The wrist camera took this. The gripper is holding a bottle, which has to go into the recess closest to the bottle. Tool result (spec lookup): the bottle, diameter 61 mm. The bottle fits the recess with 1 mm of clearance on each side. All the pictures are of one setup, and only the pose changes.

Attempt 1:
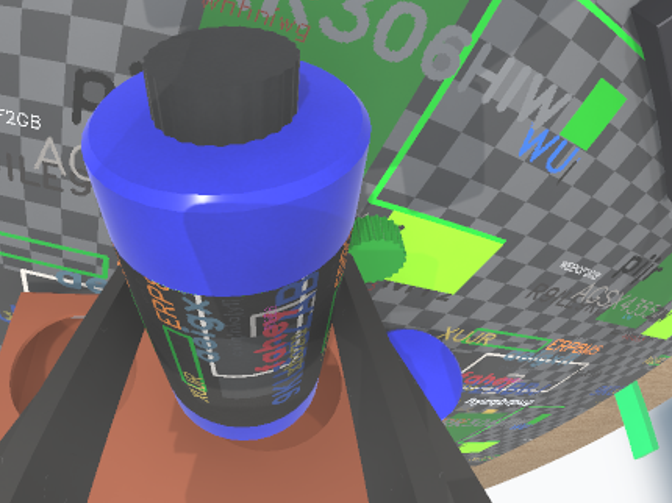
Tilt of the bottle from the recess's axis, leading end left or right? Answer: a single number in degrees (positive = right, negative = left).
0.2

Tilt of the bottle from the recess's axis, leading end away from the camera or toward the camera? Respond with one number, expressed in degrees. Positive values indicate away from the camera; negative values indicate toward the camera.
0.0

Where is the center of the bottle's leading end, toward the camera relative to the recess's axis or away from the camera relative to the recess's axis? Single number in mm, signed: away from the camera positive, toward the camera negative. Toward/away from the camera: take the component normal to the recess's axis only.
2.9

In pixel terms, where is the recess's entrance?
(266, 379)

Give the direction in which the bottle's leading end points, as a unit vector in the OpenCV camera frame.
[0.00, 0.66, 0.75]

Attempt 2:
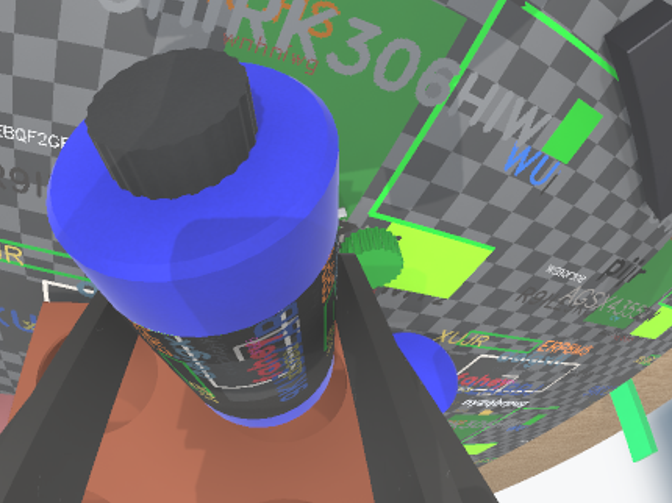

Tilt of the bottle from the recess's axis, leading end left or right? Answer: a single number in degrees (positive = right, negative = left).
6.9

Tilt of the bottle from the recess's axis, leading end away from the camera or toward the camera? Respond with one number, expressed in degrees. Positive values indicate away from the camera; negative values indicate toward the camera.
9.4

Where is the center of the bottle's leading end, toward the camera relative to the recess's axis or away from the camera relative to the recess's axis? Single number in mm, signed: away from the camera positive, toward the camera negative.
1.1

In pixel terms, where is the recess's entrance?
(278, 378)

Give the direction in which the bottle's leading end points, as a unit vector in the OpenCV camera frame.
[0.13, 0.56, 0.82]

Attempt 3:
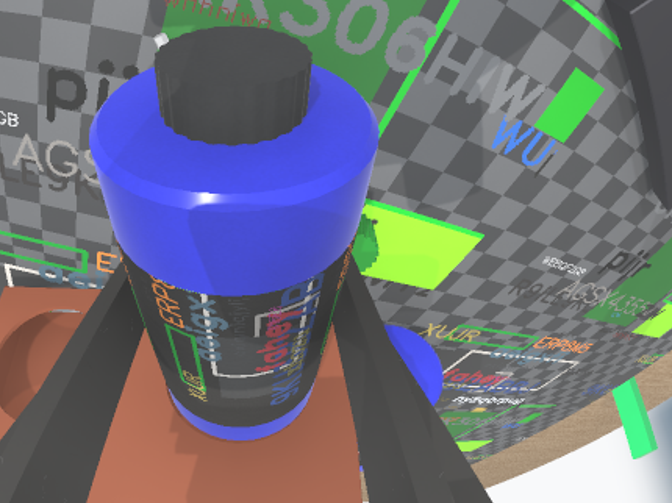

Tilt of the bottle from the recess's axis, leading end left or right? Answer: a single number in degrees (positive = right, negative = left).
-1.6

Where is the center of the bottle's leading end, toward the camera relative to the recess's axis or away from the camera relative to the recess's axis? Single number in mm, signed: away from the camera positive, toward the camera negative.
-0.7

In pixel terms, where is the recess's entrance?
(239, 372)

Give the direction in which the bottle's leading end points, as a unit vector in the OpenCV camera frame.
[-0.03, 0.67, 0.75]

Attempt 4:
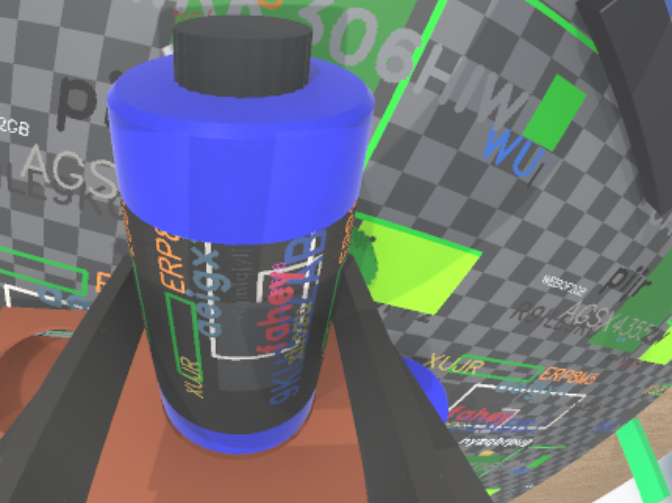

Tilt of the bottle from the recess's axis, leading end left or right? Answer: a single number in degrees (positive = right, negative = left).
-2.5

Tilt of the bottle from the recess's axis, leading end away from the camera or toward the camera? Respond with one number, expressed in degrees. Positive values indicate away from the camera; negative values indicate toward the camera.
0.0

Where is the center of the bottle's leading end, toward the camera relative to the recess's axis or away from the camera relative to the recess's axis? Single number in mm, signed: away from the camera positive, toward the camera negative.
-0.3

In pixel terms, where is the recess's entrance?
(237, 390)

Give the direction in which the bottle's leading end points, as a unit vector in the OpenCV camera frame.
[-0.04, 0.78, 0.63]

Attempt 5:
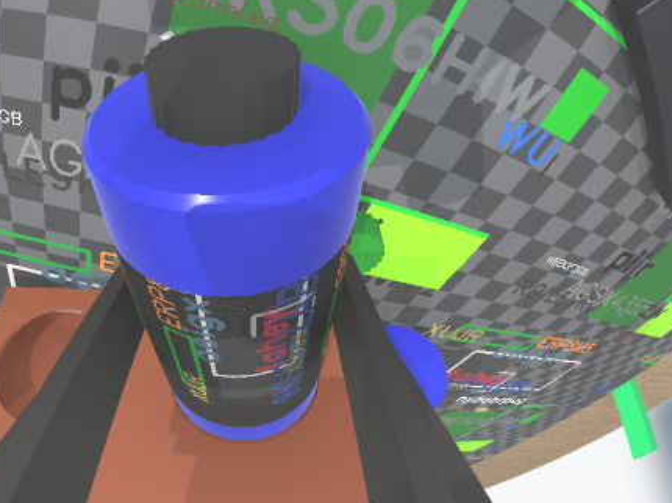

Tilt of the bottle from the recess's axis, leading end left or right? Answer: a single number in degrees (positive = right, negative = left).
0.0

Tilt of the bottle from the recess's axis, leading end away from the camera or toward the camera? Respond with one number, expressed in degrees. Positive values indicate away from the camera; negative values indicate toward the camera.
0.0

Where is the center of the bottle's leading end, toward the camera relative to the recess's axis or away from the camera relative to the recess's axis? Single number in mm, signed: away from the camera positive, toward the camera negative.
0.0

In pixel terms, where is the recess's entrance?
(244, 372)

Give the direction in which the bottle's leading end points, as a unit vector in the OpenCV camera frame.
[0.00, 0.66, 0.75]

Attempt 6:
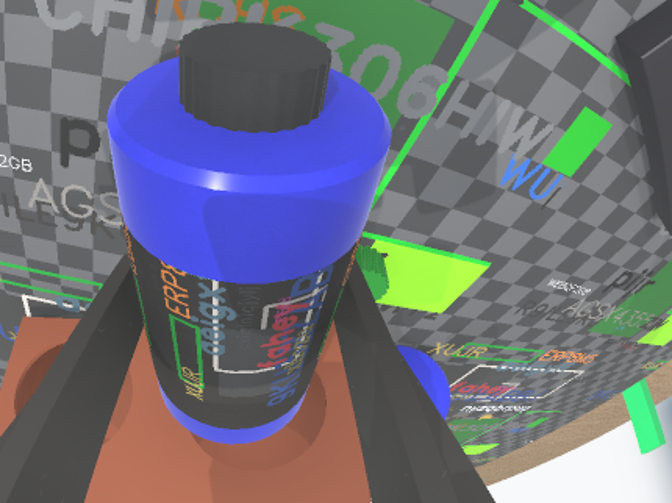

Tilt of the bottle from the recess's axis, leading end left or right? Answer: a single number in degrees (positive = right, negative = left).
-6.4

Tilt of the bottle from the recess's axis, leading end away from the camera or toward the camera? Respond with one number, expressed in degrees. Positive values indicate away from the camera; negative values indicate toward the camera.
-2.0

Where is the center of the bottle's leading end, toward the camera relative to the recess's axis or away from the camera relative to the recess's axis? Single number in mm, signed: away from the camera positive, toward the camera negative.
6.4

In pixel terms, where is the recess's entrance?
(255, 402)

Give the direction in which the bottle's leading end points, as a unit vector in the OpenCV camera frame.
[-0.08, 0.69, 0.72]

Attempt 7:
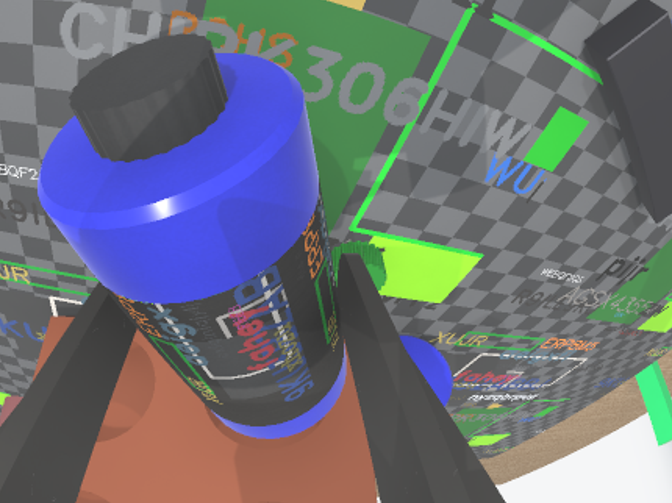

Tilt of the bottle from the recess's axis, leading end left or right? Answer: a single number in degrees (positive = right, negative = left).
8.6

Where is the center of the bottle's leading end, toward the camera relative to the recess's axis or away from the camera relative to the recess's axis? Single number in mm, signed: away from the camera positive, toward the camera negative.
-5.8

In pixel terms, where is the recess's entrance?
(267, 387)

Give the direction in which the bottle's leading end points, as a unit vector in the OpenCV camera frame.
[0.21, 0.64, 0.74]

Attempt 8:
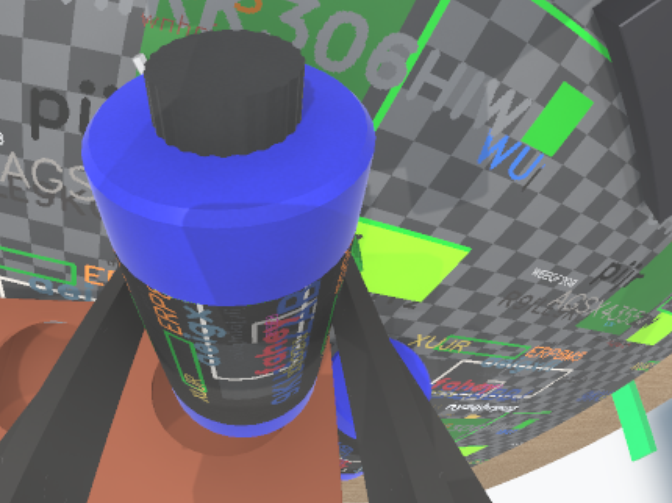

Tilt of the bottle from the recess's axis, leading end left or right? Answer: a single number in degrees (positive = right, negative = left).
-0.1

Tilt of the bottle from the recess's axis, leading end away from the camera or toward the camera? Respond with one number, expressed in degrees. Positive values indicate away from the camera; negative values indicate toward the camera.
1.9

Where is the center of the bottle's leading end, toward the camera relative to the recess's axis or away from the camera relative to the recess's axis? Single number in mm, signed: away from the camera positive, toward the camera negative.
3.9

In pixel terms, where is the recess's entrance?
(223, 385)

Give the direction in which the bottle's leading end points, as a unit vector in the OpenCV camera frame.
[-0.01, 0.64, 0.77]
